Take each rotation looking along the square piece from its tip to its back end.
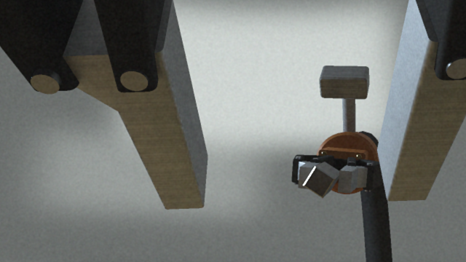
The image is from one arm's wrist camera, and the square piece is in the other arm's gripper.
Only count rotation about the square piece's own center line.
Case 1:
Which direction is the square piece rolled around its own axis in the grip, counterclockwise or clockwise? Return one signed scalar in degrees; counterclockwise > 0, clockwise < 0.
-28

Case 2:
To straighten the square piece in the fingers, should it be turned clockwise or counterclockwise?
counterclockwise
